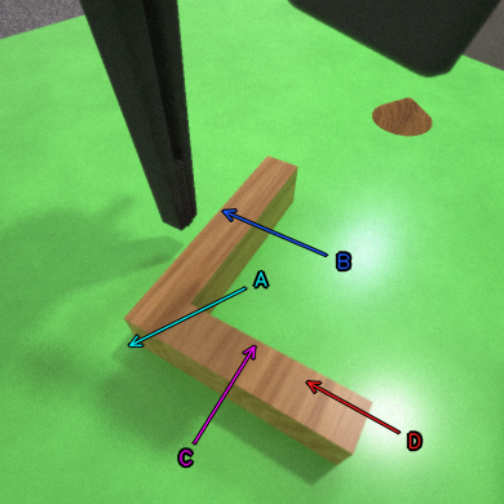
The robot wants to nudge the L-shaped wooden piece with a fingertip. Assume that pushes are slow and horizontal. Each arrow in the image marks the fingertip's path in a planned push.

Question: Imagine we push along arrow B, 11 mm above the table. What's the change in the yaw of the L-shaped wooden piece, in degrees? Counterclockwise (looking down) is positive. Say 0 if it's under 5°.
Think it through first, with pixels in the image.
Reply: The push goes from [326, 255] to [223, 211].
In the image, it goes mostly left.
The center of mass is at [237, 293].
The push's line passes above the center of mass.
Pushing left, above the center of mass, turns it counterclockwise.
Answer: 23
